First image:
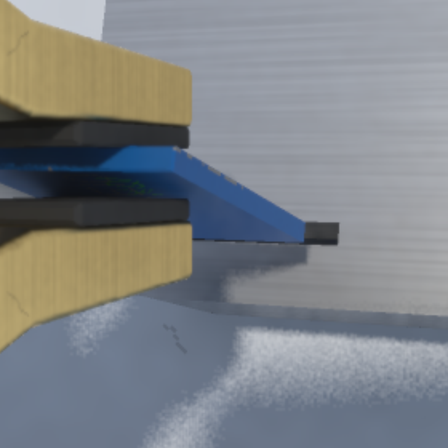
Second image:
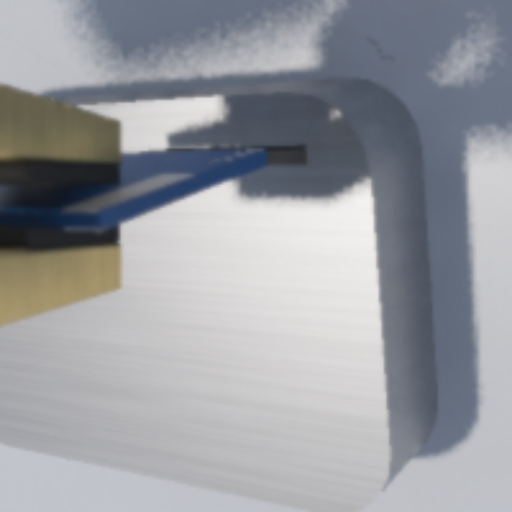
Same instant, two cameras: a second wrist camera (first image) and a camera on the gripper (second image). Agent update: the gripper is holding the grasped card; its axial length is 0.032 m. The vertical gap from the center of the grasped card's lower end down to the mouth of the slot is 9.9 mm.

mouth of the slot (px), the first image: (235, 230)
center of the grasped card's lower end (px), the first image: (197, 228)
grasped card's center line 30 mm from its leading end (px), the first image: (54, 162)
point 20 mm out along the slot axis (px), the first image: (156, 197)
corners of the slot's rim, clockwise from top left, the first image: (141, 216), (339, 222), (337, 245), (139, 238)
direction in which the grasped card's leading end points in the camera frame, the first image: [0.40, 0.22, 0.89]
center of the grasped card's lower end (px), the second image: (183, 158)
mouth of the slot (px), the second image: (223, 156)
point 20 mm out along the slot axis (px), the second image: (138, 184)
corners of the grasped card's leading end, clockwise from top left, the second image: (108, 152), (266, 148), (267, 165), (110, 167)
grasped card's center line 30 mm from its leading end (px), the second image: (21, 213)
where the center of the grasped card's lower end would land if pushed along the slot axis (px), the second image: (223, 146)
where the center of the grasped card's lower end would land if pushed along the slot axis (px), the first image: (234, 243)
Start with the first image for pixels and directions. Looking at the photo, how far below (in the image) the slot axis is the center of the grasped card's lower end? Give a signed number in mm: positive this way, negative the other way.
+1.4
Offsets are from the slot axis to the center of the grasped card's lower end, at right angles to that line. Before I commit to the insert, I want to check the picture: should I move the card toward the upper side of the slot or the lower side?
Move it toward the upper side in the picture.
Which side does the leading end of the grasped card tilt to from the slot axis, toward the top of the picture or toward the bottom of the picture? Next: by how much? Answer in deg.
down, 1 degree
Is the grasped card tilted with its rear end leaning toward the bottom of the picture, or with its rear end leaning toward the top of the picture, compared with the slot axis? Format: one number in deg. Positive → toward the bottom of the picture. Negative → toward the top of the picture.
-1
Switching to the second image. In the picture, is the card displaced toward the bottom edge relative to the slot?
No
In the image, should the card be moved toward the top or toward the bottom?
Bottom
